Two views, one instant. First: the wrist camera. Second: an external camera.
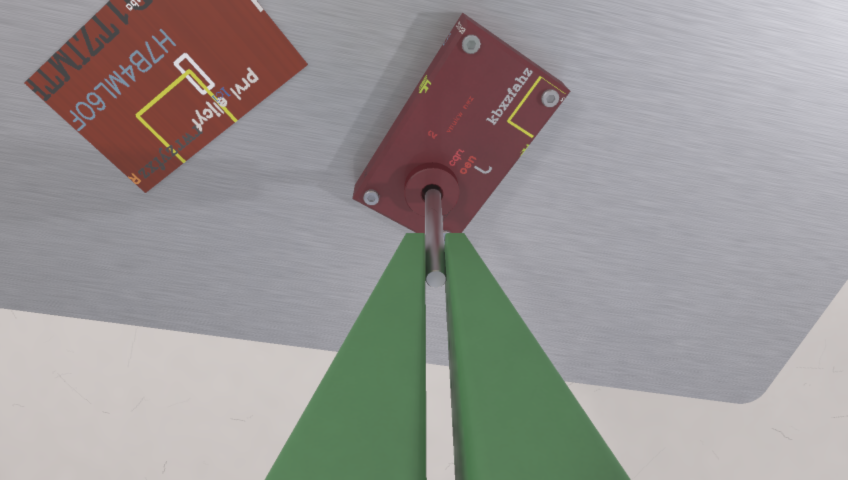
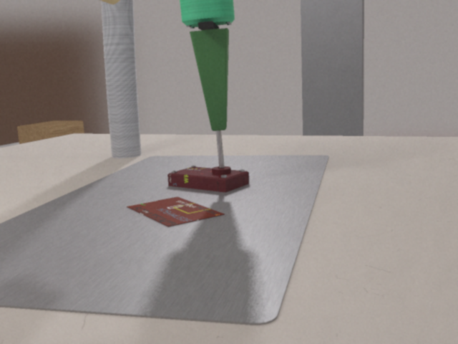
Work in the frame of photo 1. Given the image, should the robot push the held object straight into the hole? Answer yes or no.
No. Swing the held object's rear end 3° away from the camera, pivoting on its tip. Then push it straight in.
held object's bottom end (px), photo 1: (433, 195)
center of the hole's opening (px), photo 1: (431, 194)
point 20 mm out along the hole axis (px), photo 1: (434, 220)
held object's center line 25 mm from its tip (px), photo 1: (434, 226)
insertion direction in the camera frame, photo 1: [-0.03, -0.52, 0.86]
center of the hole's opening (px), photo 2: (221, 167)
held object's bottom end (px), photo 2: (221, 167)
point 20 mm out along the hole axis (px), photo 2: (220, 148)
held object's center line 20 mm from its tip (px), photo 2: (220, 148)
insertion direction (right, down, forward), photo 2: [0.04, 0.98, 0.19]
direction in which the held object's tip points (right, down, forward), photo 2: [0.09, 0.97, 0.22]
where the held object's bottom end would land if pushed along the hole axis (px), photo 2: (221, 167)
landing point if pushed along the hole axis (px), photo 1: (432, 195)
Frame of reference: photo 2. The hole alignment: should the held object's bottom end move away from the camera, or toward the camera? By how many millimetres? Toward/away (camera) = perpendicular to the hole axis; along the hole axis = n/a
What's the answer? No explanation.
0.3 mm toward
